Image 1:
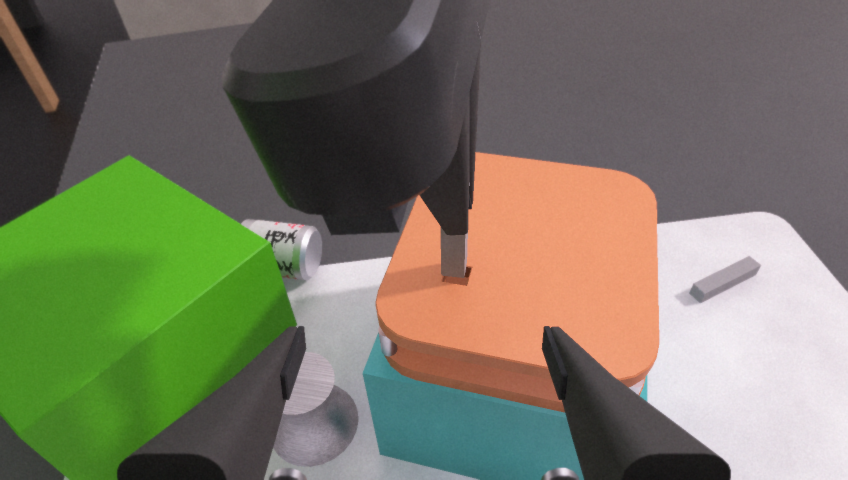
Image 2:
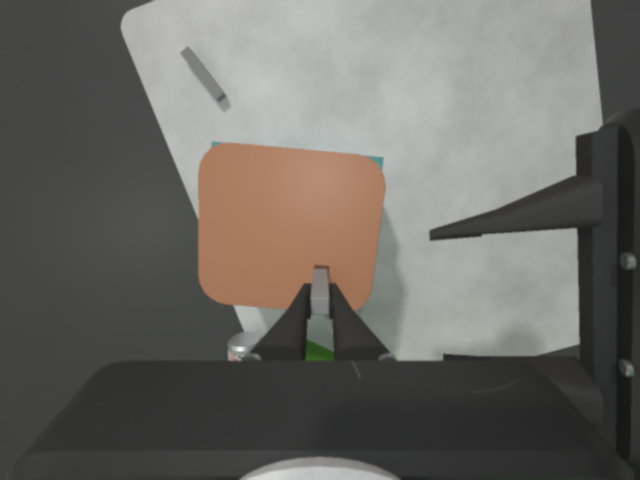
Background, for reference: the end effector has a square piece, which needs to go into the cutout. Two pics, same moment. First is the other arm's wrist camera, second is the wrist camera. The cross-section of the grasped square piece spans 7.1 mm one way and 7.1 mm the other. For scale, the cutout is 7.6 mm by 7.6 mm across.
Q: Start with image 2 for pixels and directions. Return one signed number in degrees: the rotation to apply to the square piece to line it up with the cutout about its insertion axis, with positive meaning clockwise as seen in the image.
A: 5
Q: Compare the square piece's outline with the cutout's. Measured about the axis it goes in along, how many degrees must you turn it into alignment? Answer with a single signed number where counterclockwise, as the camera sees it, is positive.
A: -5 degrees
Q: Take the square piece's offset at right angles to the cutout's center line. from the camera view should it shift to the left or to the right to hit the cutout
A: to the right
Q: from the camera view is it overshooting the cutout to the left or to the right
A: to the left
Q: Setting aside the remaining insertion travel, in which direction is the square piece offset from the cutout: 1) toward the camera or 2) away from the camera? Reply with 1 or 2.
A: 2
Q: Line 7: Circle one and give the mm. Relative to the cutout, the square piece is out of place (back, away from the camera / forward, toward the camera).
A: Back, away from the camera, 1 mm
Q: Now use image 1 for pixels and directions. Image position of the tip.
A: [454, 269]
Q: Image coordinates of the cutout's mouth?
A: [456, 273]
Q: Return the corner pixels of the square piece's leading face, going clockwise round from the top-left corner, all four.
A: [444, 259], [467, 261], [464, 278], [441, 276]
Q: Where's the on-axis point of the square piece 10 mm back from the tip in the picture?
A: [454, 246]
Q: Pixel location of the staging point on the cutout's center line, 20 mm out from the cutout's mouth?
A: [457, 227]
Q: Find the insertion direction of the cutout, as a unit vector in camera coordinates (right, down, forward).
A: [0.04, 0.70, 0.71]
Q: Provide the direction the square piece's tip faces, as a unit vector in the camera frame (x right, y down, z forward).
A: [0.03, 0.70, 0.71]
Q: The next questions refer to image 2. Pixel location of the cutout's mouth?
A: [321, 272]
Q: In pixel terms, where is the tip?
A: [319, 275]
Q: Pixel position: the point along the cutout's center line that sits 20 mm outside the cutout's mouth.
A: [321, 287]
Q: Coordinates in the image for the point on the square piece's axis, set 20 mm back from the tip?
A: [319, 290]
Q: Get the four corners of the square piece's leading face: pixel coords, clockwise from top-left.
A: [312, 268], [326, 268], [326, 282], [313, 282]
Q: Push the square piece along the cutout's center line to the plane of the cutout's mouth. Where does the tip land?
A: [319, 274]
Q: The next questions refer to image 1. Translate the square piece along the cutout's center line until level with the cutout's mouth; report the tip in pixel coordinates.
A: [454, 272]
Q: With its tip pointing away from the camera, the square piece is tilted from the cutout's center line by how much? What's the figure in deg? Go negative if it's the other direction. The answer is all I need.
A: 0
